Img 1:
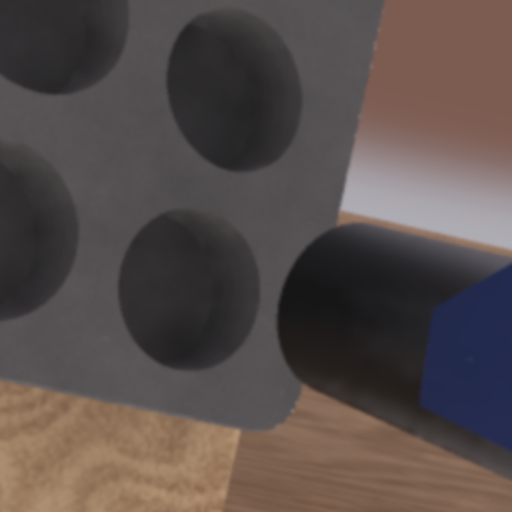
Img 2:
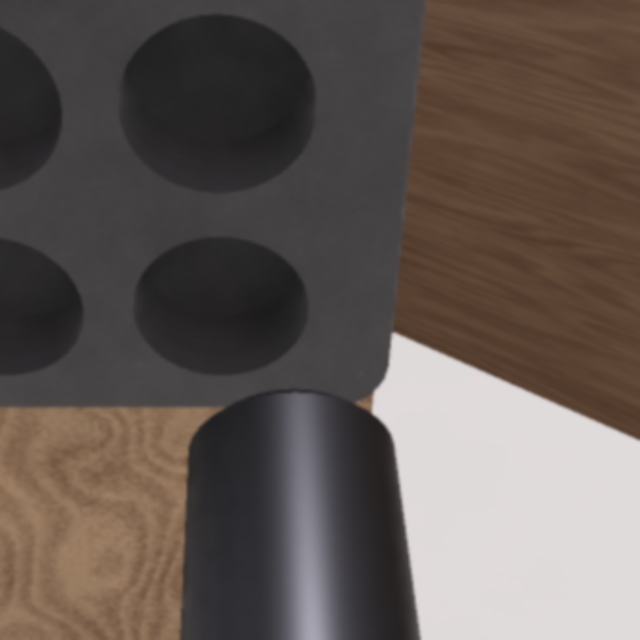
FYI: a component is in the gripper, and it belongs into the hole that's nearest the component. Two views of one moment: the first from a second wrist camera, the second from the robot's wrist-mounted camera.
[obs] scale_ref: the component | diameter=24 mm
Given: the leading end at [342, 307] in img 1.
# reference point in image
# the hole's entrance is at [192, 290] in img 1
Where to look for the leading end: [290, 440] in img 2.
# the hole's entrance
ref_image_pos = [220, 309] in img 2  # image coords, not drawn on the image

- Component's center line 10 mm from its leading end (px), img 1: [387, 322]
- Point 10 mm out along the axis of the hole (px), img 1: [229, 291]
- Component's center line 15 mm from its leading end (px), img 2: [296, 561]
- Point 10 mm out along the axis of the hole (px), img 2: [219, 357]
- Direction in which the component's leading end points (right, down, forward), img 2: [0.00, -0.67, 0.74]
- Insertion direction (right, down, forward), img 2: [0.00, -0.53, 0.85]
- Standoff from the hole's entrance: 25.0 mm
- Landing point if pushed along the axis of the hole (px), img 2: [283, 307]
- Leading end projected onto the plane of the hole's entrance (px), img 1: [240, 302]
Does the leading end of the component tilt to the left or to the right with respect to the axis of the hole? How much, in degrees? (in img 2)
0°
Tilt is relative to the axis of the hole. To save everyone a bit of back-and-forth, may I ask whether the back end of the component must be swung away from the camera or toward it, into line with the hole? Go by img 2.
Toward
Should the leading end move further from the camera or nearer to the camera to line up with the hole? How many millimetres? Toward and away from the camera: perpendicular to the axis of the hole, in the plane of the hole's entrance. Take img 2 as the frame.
Further, 0.2 mm
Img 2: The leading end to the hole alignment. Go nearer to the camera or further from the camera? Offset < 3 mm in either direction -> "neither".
neither
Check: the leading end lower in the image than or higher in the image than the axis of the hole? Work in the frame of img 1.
Lower
